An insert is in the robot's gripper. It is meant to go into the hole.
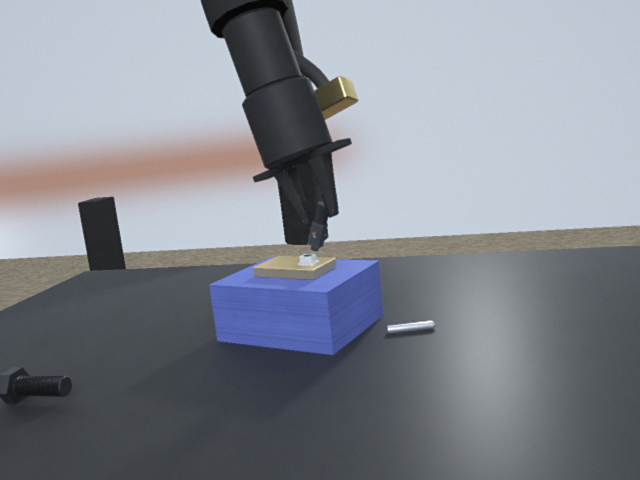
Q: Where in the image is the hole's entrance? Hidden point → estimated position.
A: [307, 255]
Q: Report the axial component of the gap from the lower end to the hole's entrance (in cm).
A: 0.37 cm
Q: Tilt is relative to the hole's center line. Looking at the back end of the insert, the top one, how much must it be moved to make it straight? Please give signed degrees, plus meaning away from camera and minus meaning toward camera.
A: +11.2°
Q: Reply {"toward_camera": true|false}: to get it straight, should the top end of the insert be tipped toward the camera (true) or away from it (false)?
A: {"toward_camera": false}
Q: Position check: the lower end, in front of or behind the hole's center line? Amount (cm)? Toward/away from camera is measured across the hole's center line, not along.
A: Unclear from this view: somewhere between 1.10 cm in front and 0.70 cm behind. A closer look or another angle would help.
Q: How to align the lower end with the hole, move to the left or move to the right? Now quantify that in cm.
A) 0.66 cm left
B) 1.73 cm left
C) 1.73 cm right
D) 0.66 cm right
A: A
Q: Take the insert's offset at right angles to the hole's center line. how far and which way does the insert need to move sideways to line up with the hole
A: 6.6 mm left
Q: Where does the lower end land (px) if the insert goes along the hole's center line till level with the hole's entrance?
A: [314, 253]
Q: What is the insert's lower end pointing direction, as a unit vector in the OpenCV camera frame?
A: [-0.20, 0.91, 0.37]
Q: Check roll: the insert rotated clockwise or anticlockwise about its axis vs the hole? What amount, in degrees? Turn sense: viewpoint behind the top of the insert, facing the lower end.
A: Hard to tell from this view: probably between 16.0° clockwise and 35.0° anticlockwise. I'd look again from closer, or from another side.
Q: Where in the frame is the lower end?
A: [314, 249]
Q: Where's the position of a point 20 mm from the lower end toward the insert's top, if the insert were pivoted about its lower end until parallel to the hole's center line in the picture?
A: [312, 228]
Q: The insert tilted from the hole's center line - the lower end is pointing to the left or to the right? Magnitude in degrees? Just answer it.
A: left, 16.7°
